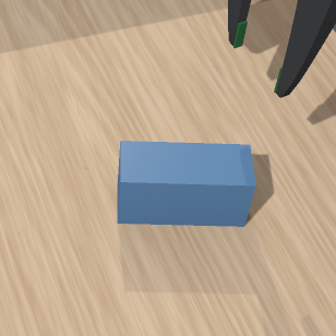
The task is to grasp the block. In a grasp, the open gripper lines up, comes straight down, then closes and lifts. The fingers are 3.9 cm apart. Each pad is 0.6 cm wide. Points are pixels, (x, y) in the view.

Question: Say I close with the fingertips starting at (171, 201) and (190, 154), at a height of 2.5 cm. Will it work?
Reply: Yes.
